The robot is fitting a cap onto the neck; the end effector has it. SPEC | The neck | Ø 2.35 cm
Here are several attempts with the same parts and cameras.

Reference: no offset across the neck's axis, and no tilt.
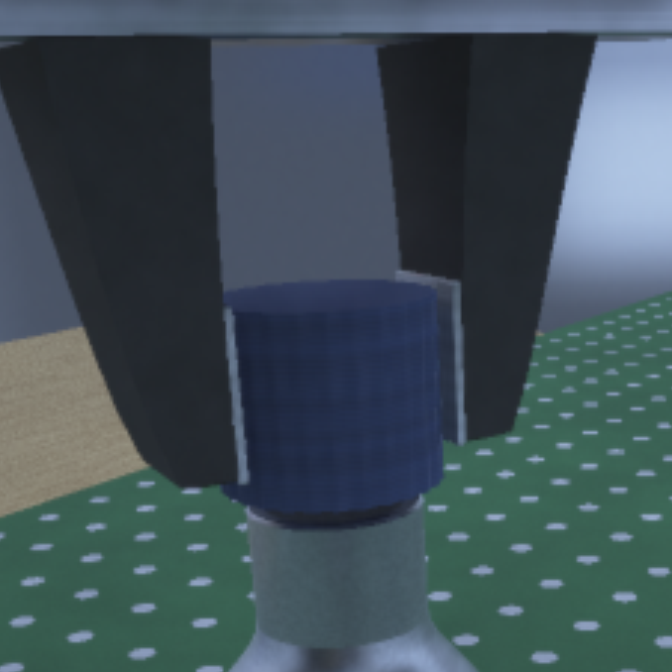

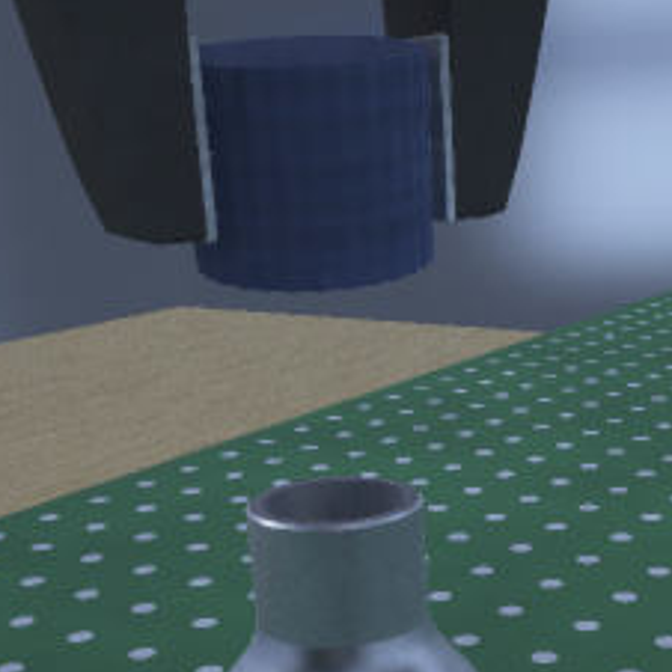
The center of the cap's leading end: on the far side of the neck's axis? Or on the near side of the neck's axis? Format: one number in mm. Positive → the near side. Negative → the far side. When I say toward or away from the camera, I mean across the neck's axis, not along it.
0
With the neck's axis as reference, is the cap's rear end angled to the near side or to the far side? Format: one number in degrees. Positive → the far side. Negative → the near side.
-9
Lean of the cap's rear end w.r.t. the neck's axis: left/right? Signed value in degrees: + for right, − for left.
0
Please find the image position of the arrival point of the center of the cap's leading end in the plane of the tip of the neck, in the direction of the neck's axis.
(333, 500)
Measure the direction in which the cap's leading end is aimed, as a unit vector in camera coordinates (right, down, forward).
[0.02, 0.87, 0.49]
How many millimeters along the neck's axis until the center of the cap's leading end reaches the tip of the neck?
31 mm

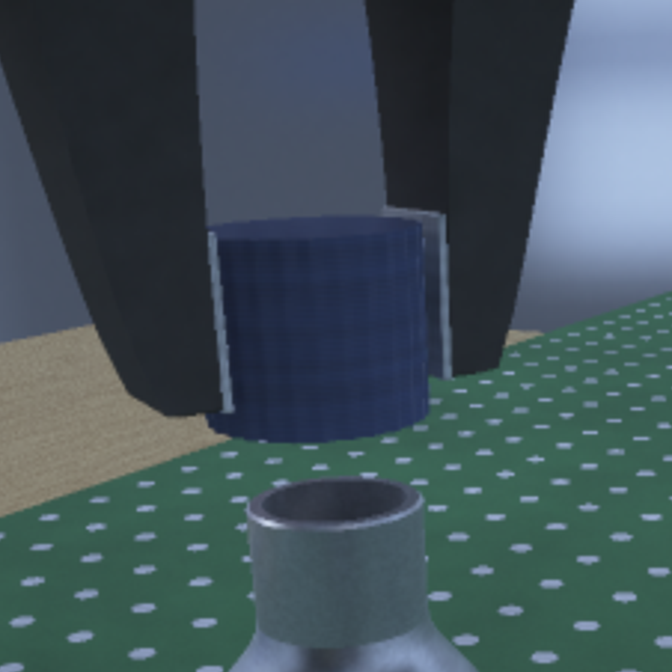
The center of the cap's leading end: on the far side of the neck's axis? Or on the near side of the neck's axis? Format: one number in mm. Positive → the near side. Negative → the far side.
-3
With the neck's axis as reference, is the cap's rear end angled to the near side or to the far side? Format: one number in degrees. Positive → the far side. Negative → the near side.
0
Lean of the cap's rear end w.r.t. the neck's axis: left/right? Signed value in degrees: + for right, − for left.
0
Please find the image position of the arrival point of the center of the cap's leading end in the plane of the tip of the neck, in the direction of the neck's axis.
(325, 494)
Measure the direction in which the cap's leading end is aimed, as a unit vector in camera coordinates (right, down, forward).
[0.03, 0.93, 0.36]
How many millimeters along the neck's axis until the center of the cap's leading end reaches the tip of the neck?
11 mm

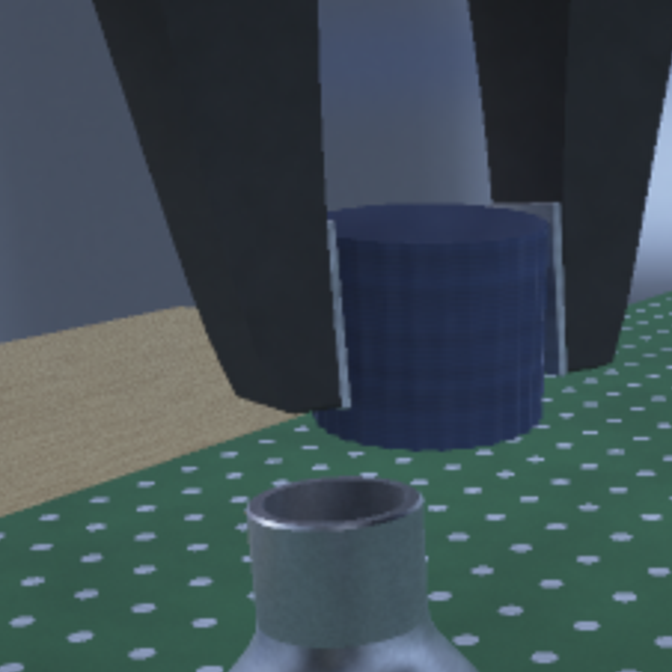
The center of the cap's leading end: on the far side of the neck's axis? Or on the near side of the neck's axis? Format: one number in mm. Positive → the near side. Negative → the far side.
3
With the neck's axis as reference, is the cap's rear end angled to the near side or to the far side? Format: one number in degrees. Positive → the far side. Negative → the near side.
-4
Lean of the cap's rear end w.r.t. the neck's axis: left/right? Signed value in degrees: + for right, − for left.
2
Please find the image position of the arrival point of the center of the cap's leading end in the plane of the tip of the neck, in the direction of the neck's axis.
(431, 500)
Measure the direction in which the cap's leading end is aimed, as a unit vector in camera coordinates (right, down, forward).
[-0.01, 0.91, 0.42]
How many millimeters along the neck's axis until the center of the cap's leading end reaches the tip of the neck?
12 mm

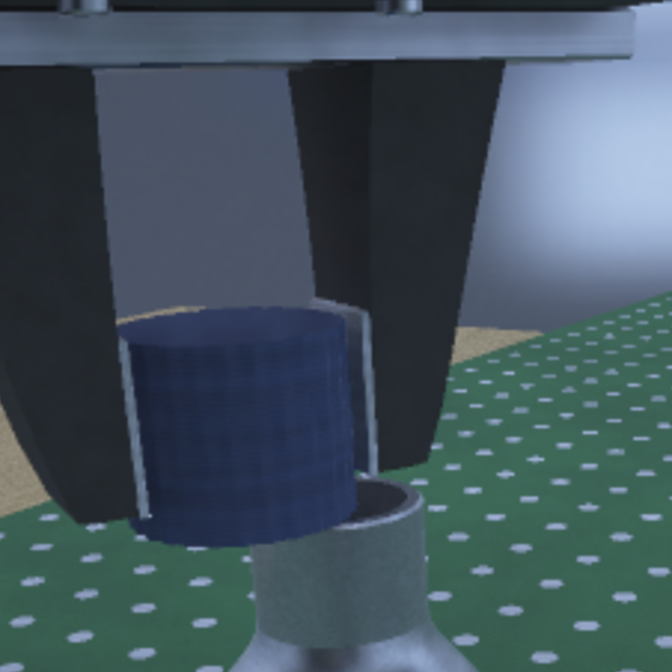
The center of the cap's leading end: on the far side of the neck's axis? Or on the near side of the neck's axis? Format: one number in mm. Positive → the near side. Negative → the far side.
3
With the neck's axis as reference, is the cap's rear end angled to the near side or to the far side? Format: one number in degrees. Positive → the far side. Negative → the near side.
0
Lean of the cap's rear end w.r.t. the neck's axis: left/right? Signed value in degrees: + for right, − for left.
0
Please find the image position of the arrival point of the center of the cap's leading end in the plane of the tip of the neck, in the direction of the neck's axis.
(244, 512)
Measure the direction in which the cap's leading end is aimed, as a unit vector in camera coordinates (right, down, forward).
[0.03, 0.93, 0.35]
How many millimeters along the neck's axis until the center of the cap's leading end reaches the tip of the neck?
0 mm

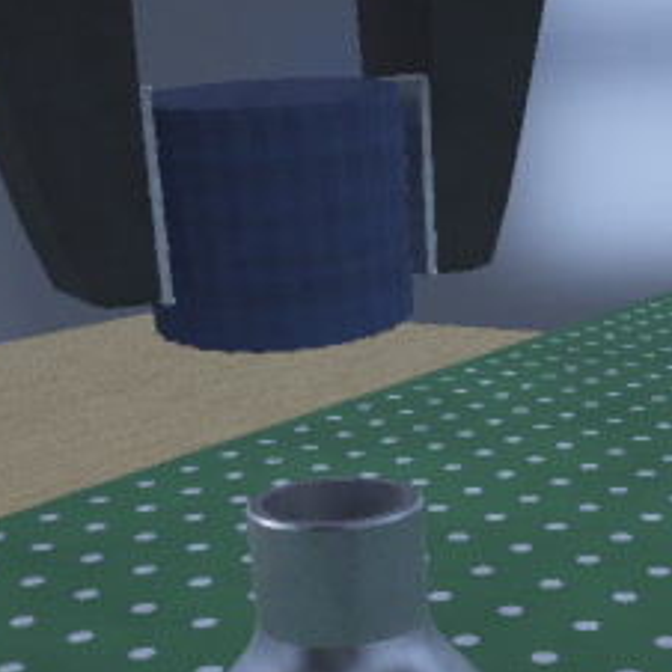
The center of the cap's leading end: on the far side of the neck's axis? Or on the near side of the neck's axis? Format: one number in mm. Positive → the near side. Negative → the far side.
15
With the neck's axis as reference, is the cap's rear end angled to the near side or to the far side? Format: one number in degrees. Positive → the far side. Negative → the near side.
-6
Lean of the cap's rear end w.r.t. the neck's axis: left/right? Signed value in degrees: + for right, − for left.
-1
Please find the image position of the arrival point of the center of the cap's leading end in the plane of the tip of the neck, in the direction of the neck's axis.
(304, 537)
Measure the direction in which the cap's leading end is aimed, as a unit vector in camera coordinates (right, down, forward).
[0.04, 0.89, 0.45]
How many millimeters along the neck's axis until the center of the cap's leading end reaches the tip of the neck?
27 mm

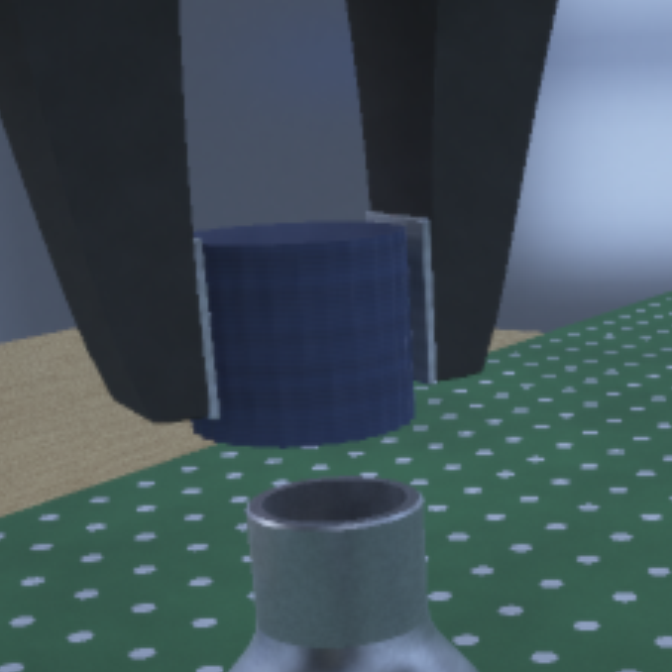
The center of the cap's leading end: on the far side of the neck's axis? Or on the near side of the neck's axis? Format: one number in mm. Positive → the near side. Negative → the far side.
-3
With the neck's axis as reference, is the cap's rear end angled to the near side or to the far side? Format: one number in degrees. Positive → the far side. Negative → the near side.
0
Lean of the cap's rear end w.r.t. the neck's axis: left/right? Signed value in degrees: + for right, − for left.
0
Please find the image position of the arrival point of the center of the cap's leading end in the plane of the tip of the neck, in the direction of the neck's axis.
(310, 494)
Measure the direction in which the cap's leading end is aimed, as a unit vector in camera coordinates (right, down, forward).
[0.03, 0.93, 0.35]
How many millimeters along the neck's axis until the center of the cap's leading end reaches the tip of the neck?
10 mm

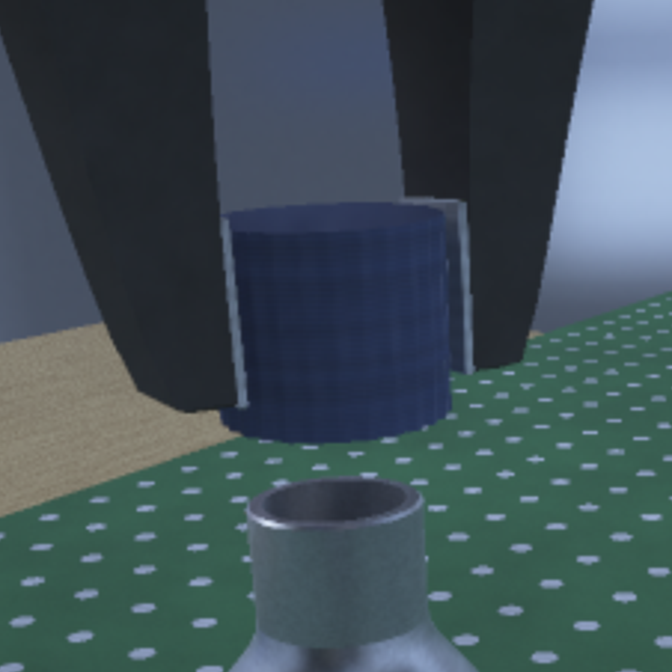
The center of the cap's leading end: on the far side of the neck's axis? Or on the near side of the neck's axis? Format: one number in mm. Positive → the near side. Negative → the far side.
3
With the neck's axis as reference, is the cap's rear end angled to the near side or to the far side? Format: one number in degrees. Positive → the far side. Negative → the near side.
-2
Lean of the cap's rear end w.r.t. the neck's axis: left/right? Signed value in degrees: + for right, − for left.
0
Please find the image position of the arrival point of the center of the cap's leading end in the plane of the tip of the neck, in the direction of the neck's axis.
(343, 505)
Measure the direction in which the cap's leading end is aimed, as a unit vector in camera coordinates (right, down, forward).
[0.03, 0.92, 0.39]
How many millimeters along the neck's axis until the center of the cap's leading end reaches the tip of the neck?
13 mm
